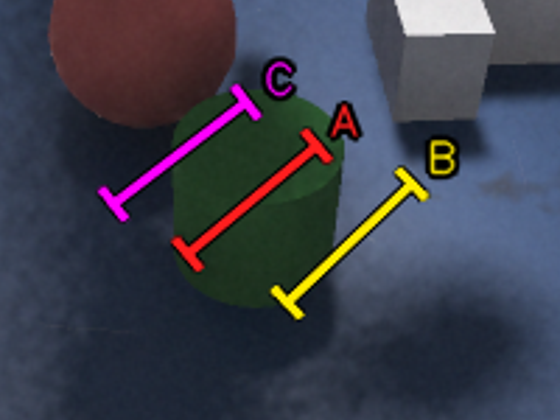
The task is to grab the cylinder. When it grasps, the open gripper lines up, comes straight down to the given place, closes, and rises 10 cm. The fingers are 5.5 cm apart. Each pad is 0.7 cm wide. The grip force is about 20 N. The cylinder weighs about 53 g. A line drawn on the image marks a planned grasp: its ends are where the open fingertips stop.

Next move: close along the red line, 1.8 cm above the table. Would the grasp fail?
No
